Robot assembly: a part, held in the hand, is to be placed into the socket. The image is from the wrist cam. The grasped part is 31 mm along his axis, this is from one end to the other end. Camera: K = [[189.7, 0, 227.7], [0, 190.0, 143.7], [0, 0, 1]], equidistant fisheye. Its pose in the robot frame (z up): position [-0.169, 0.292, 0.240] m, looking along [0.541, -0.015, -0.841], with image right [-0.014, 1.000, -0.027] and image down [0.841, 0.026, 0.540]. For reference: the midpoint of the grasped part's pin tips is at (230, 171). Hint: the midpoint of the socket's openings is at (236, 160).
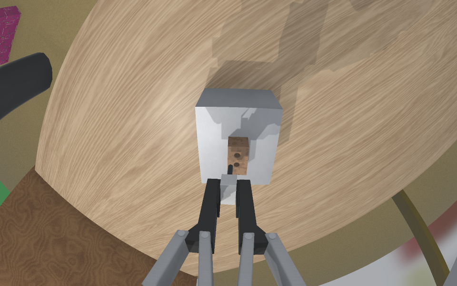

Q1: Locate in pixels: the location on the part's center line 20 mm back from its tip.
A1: (229, 186)

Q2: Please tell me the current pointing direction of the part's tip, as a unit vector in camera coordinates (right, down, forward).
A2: [0.07, -0.55, 0.83]

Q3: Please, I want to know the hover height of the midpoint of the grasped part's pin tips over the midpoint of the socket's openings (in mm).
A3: 17

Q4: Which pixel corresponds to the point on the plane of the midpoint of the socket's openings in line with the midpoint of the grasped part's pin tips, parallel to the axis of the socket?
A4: (230, 160)

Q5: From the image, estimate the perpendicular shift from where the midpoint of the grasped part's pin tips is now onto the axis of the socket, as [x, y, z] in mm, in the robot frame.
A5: [0.0, 6.4, 0.0]

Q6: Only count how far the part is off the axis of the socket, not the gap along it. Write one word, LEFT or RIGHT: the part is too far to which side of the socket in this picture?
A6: LEFT

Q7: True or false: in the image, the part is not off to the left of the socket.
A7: False

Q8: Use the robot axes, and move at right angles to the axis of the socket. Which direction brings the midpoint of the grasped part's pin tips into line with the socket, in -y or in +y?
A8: +y

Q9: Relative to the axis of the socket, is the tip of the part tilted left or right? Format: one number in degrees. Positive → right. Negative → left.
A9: +3

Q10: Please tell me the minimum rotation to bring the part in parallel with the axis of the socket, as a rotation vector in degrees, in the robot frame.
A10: [-3, -1, 0]

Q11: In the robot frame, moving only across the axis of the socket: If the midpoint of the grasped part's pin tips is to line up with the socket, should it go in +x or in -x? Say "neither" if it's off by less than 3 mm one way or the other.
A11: neither
